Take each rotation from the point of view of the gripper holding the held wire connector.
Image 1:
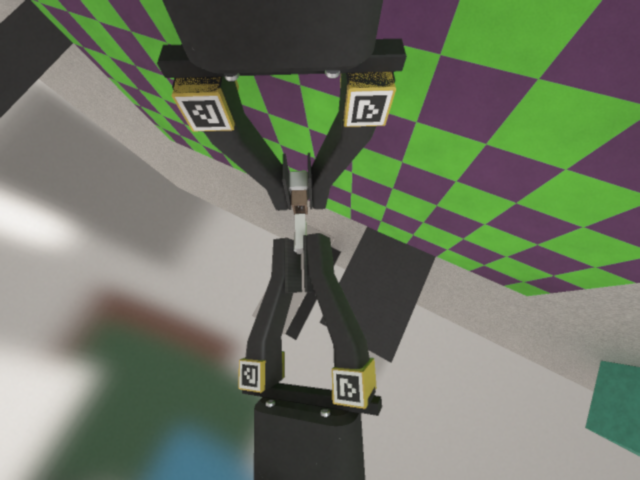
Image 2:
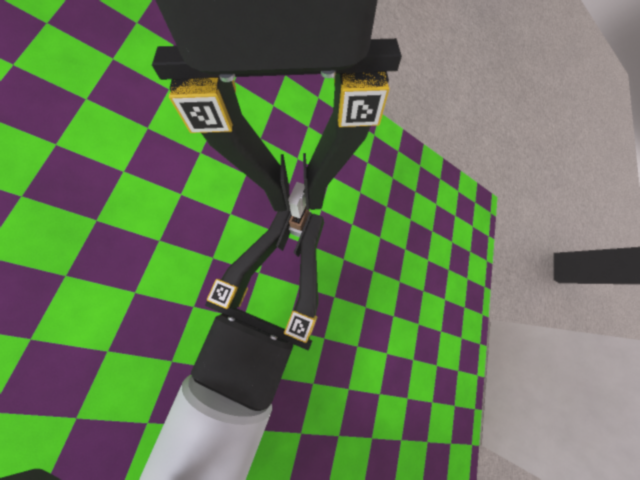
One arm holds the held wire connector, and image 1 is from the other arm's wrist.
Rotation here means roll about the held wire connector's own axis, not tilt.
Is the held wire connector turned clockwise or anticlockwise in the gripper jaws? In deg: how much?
Clockwise, 24 deg
